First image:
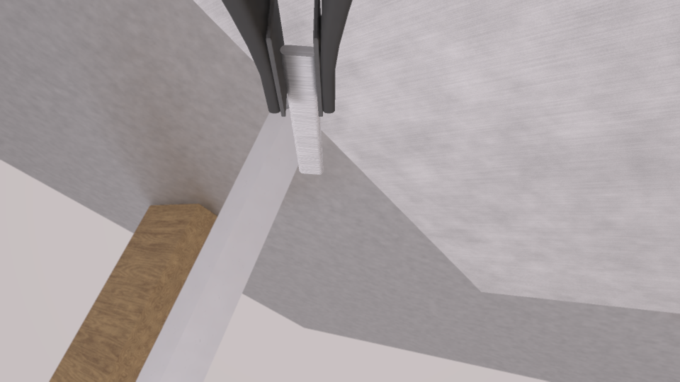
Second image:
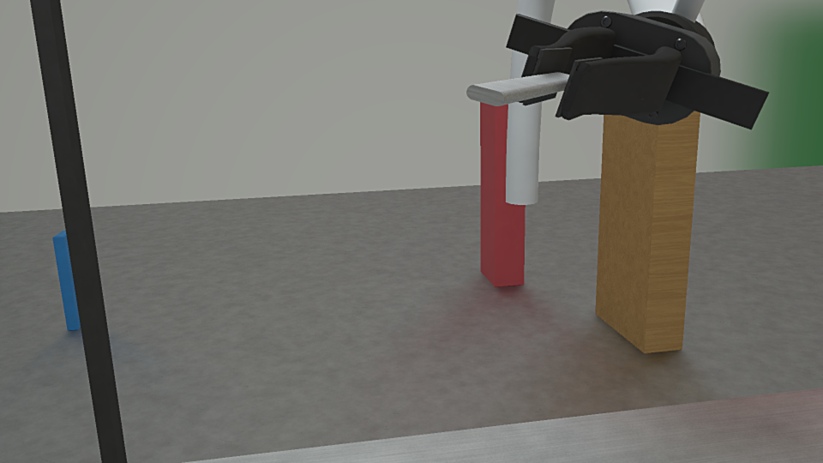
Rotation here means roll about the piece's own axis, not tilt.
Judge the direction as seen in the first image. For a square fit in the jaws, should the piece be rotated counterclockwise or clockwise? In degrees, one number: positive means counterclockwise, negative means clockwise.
5
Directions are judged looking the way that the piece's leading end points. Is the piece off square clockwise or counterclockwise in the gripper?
Clockwise
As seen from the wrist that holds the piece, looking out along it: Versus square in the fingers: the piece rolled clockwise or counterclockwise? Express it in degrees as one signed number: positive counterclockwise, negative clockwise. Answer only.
-5
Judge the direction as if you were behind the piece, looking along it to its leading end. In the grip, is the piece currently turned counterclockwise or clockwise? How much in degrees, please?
Clockwise, 5 deg
